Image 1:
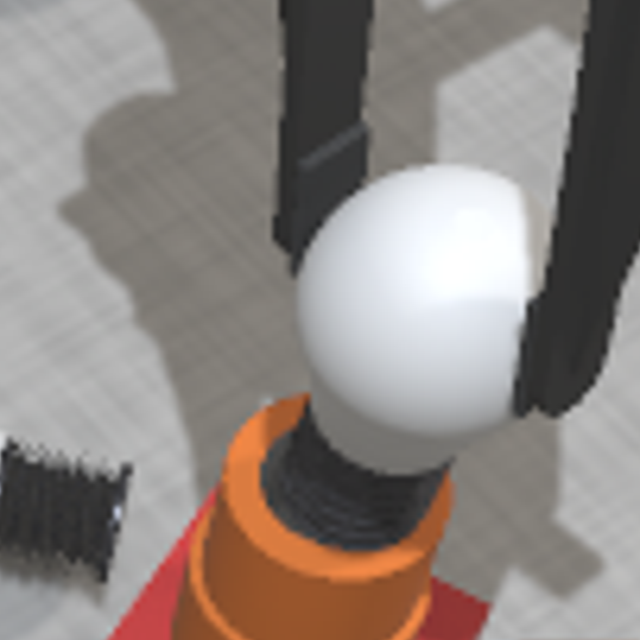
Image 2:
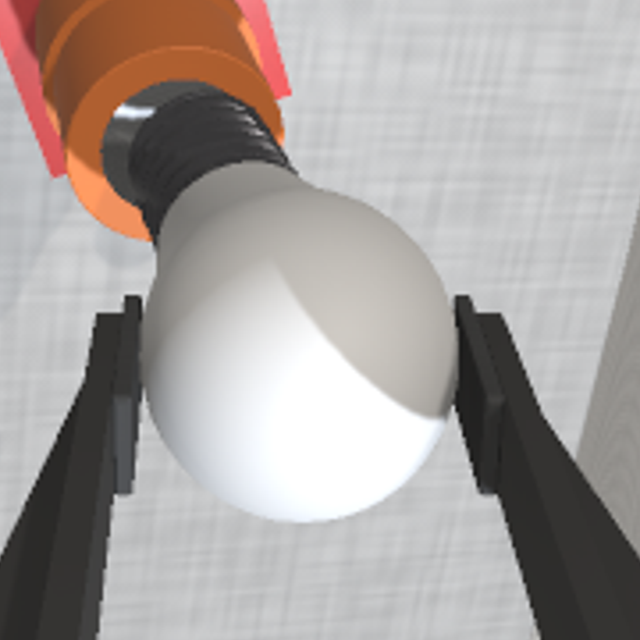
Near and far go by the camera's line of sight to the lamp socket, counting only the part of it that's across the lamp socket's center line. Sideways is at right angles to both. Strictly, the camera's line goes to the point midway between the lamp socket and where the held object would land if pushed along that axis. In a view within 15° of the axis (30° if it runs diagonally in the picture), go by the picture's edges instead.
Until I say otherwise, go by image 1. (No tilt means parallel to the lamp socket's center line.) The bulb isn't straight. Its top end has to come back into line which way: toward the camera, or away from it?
away
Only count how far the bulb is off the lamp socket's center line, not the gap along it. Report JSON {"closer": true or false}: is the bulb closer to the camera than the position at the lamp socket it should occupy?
{"closer": true}
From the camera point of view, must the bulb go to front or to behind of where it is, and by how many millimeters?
To behind, 2.0 mm
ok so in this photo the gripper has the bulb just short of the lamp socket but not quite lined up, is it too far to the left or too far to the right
too far to the right
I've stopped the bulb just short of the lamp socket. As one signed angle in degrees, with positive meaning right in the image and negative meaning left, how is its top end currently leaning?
4°
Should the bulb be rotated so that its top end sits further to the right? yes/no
no
